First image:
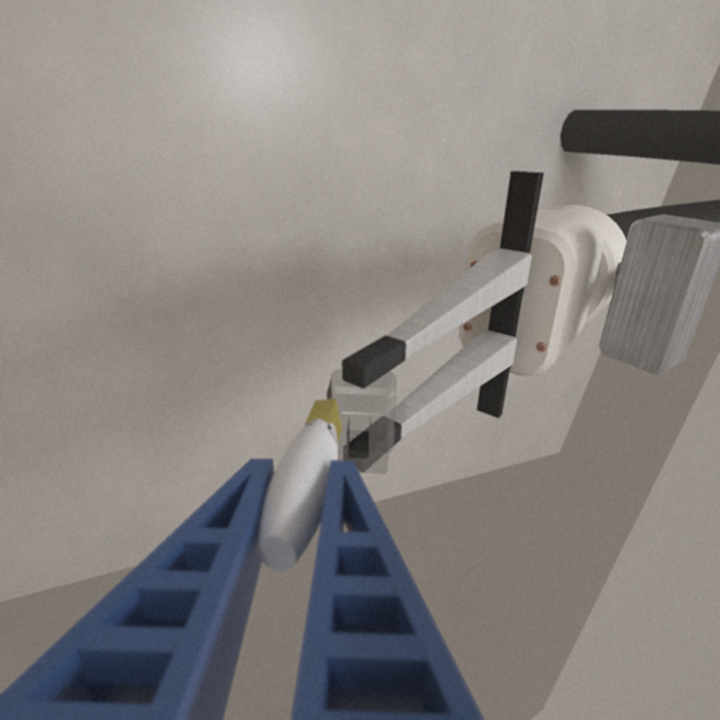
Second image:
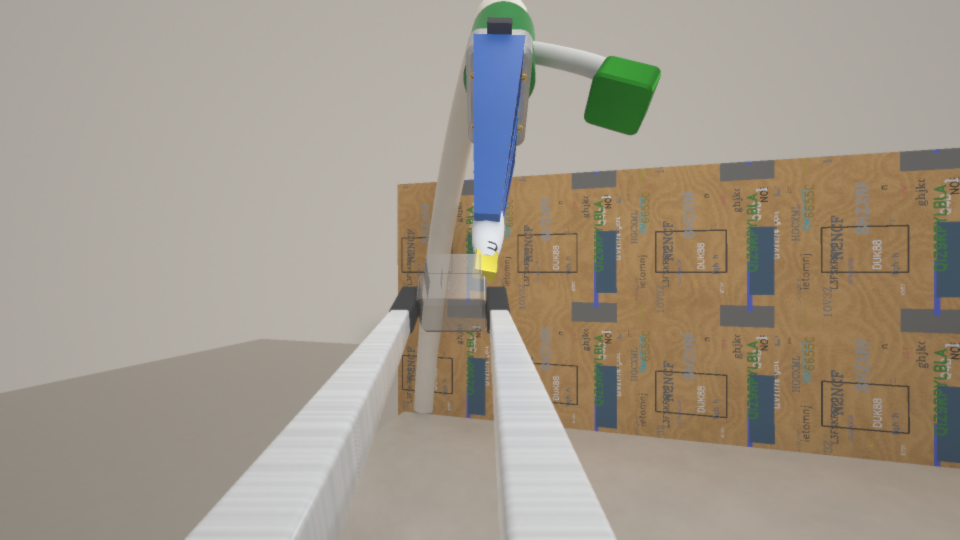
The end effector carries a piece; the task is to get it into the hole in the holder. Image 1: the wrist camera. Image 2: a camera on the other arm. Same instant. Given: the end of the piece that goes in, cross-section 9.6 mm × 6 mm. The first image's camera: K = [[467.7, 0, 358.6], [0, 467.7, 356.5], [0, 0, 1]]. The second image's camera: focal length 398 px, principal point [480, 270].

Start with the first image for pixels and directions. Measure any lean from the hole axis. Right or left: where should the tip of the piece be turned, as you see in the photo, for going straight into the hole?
left

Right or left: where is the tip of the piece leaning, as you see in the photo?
right

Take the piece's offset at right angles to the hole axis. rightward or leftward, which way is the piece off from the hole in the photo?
leftward

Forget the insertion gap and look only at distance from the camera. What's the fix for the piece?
Move it away from the camera.

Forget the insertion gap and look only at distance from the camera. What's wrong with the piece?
Too close to the camera.

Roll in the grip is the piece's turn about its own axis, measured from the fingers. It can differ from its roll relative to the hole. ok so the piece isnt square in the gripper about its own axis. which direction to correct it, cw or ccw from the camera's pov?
cw

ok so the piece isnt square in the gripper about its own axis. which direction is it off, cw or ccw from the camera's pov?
ccw

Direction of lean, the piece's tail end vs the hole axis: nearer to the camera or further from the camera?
nearer

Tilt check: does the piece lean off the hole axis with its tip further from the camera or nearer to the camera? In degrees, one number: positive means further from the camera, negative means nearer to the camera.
+3

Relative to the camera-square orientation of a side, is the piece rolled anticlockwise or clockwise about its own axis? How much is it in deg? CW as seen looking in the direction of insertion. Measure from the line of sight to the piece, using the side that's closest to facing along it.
29° anticlockwise

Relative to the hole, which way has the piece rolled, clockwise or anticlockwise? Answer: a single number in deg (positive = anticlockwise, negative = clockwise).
+11

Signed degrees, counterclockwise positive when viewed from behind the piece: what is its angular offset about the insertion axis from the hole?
+11
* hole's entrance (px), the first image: [357, 444]
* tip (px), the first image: [329, 414]
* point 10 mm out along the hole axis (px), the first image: [354, 467]
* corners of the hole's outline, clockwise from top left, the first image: [346, 429], [369, 430], [368, 458], [346, 457]
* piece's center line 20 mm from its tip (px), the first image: [312, 457]
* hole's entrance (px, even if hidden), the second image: [454, 268]
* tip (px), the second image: [484, 275]
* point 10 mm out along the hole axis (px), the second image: [455, 249]
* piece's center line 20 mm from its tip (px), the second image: [487, 242]
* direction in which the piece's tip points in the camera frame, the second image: [-0.07, 0.73, -0.68]
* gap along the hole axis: 3 mm
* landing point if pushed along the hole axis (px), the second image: [484, 280]
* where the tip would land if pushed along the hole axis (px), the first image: [330, 408]
